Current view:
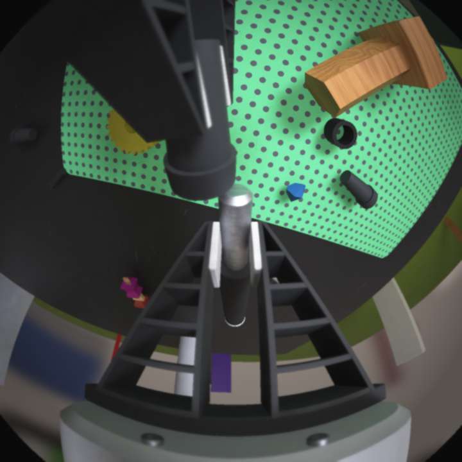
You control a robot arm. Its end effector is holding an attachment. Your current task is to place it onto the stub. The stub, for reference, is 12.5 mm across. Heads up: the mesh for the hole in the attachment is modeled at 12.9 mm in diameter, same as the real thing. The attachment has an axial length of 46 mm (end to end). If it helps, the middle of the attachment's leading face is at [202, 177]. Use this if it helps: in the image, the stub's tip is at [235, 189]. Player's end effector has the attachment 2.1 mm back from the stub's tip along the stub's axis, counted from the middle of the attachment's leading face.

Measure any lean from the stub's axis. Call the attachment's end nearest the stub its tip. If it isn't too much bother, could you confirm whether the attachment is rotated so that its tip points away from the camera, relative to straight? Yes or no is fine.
Yes

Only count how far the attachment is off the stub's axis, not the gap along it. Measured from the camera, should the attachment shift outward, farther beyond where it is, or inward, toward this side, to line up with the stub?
Inward

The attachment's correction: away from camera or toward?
Toward the camera.

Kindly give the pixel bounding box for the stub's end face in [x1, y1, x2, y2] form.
[223, 183, 247, 197]

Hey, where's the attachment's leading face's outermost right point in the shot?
[235, 175]

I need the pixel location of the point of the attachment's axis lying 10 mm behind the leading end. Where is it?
[199, 154]

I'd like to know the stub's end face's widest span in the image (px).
24

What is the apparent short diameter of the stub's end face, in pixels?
14

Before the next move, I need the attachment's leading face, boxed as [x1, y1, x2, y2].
[170, 159, 235, 201]

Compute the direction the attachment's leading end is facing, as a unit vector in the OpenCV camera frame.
[-0.03, 0.54, 0.84]

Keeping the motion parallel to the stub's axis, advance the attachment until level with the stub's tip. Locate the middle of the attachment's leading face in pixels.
[203, 182]

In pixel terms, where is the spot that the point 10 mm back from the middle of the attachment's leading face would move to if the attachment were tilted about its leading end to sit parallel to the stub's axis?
[199, 152]

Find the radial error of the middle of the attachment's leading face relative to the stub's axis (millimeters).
13
